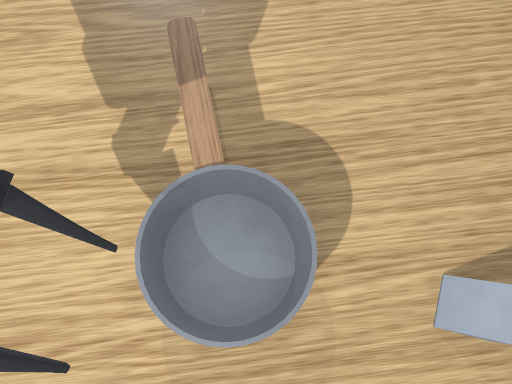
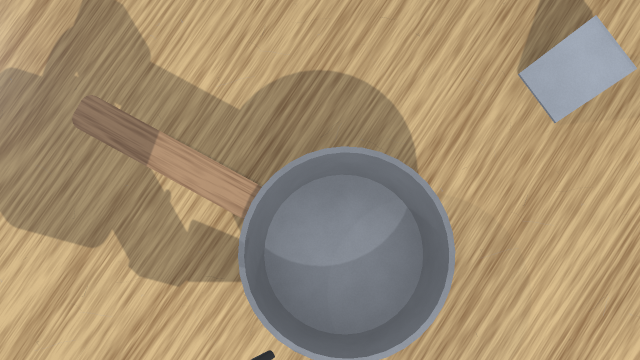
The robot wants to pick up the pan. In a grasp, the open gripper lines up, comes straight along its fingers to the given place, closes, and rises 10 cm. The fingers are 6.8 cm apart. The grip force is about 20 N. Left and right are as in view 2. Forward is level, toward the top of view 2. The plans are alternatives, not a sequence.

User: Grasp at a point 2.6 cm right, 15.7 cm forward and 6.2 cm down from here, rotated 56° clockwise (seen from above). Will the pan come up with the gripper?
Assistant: No

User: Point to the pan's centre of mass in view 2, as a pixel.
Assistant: [332, 247]

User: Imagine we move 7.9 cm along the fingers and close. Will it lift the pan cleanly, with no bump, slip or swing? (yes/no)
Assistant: no
